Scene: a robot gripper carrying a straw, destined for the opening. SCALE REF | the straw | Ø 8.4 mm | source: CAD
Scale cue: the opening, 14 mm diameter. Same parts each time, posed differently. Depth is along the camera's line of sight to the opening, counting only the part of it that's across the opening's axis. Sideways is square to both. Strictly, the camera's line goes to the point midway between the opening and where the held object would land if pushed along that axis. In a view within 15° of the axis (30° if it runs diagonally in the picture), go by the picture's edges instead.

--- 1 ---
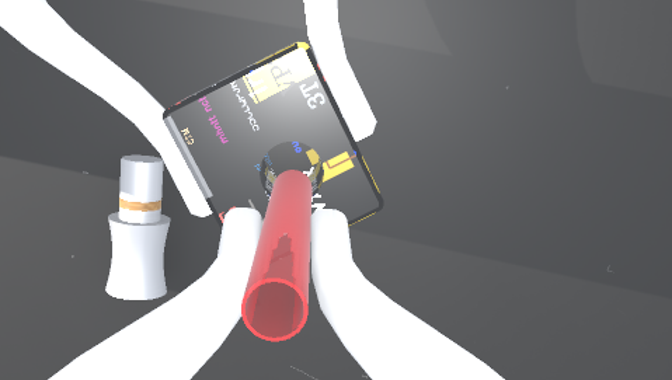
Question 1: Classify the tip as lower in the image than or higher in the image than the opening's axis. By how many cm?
0.29 cm lower
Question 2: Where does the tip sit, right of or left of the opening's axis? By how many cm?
0.02 cm right
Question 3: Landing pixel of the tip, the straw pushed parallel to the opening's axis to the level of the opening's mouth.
x=292, y=186
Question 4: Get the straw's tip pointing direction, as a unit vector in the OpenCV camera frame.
[0.02, -0.24, 0.97]
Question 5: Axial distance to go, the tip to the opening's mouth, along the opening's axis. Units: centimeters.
Unclear from nearly end-on: about 0.00 to 1.40 cm. A side view would settle it.

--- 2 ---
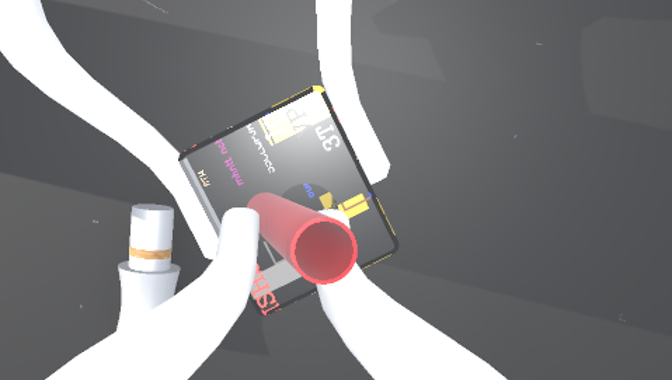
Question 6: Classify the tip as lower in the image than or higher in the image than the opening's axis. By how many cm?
0.10 cm higher
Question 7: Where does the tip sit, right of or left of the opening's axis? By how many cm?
0.90 cm left
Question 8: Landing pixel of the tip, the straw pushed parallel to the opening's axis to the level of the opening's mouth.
x=265, y=210
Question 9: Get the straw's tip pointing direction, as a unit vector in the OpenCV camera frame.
[-0.14, -0.08, 0.99]
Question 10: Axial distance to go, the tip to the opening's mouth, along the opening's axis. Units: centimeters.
Unclear from nearly end-on: about 0.00 to 1.30 cm. A side view would settle it.

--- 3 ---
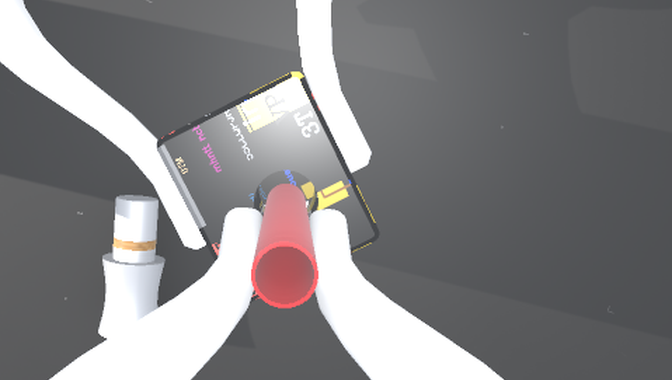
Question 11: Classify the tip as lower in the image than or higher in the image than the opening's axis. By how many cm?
0.00 cm
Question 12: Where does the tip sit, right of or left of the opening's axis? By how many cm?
0.00 cm
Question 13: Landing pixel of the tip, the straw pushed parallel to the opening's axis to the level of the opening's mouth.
x=286, y=202
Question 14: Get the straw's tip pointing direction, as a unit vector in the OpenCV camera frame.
[-0.02, -0.15, 0.99]
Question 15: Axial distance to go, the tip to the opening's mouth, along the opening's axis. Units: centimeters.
Unclear from nearly end-on: about 0.00 to 1.10 cm. A side view would settle it.

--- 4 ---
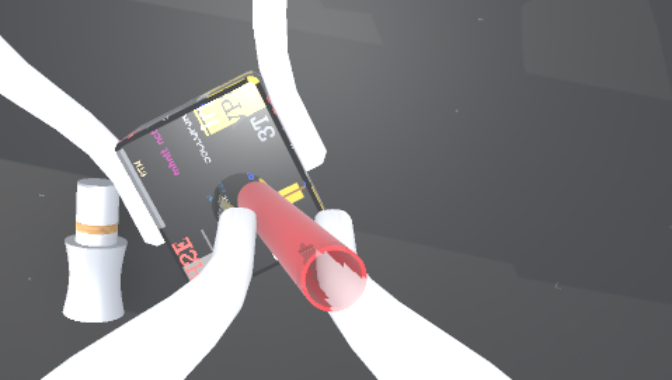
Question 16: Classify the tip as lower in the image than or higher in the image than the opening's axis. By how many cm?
0.19 cm higher
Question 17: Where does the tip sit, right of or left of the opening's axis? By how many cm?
0.30 cm right
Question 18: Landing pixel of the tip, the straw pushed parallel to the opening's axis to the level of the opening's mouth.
x=256, y=195
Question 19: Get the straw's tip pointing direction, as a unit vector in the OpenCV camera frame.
[-0.18, -0.16, 0.97]
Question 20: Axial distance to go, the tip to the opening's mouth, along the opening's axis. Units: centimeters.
Unclear from nearly end-on: about 0.00 to 1.80 cm. A side view would settle it.

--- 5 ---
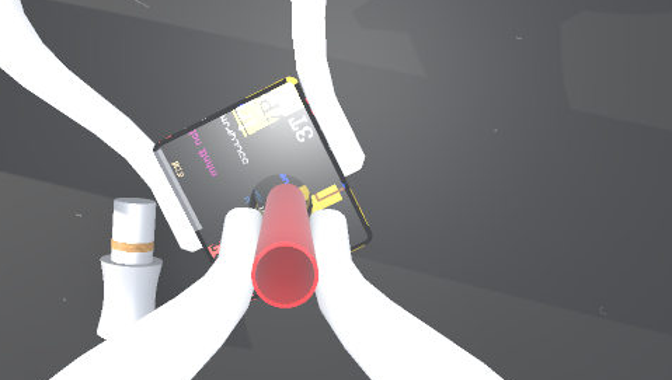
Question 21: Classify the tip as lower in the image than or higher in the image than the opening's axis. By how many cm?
0.11 cm higher
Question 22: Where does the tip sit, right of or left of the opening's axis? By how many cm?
0.11 cm right
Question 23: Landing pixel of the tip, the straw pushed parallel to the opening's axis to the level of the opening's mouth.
x=285, y=201
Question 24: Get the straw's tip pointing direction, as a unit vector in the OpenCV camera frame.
[-0.02, -0.15, 0.99]
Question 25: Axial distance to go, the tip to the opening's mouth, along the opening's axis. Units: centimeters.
Unclear from nearly end-on: about 0.00 to 1.40 cm. A side view would settle it.

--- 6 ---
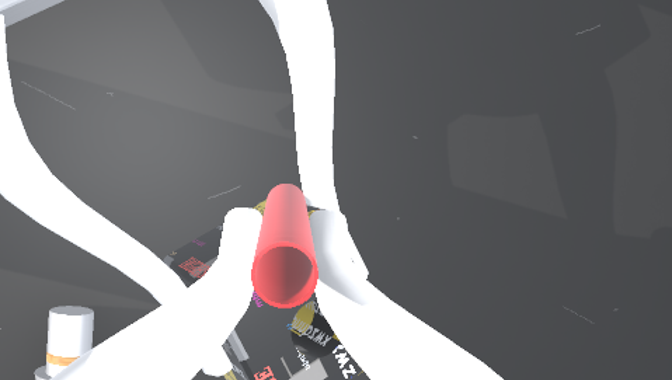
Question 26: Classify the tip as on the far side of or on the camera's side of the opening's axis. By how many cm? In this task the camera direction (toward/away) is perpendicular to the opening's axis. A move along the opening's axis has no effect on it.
2.29 cm to the camera's side
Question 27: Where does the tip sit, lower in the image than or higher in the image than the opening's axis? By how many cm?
2.35 cm higher
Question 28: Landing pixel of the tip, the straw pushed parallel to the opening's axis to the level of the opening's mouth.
x=273, y=199
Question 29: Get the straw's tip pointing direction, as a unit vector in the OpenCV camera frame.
[-0.02, -0.15, 0.99]
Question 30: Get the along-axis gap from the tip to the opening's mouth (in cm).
0.76
